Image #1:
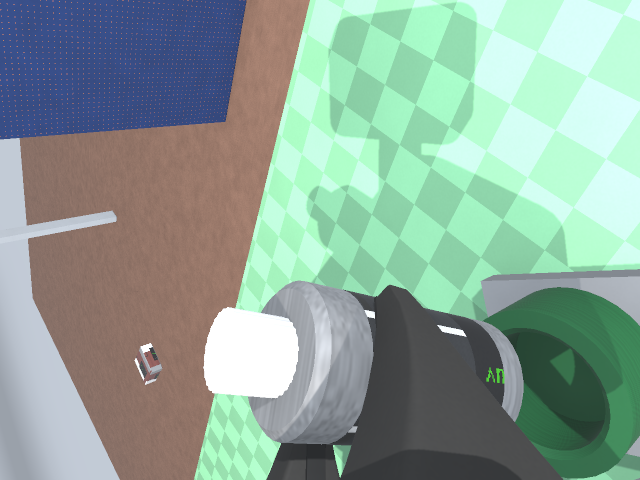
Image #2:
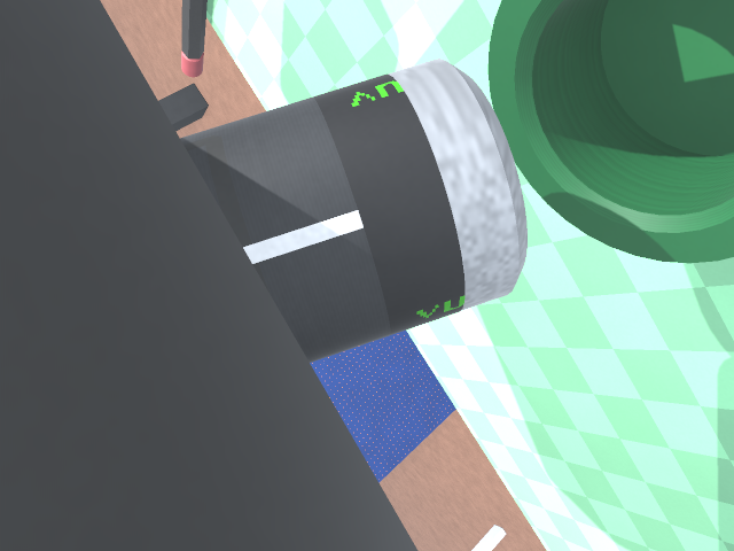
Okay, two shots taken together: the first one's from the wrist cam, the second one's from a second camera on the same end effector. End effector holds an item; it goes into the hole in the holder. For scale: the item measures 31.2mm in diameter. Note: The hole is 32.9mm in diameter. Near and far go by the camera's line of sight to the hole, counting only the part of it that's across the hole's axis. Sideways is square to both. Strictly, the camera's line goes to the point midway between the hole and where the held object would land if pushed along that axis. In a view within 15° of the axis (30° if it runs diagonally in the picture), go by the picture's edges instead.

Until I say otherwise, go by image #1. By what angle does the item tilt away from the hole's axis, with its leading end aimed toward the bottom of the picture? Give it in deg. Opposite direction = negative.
25
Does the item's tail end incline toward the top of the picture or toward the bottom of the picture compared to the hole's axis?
up
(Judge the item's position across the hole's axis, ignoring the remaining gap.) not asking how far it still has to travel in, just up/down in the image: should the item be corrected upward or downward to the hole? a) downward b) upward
a
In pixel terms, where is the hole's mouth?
(536, 393)
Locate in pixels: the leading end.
(474, 383)
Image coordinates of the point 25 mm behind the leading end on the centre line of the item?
(399, 373)
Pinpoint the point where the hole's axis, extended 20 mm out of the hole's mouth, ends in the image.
(496, 426)
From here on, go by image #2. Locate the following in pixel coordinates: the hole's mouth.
(631, 110)
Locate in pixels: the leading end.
(479, 176)
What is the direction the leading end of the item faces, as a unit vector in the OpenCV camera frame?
[0.95, -0.32, 0.06]
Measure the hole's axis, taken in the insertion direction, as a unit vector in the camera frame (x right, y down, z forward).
[0.73, -0.55, 0.41]
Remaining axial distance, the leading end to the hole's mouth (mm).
18 mm
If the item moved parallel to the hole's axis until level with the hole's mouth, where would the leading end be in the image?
(560, 117)
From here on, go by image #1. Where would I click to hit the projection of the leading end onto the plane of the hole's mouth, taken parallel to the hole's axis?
(510, 358)
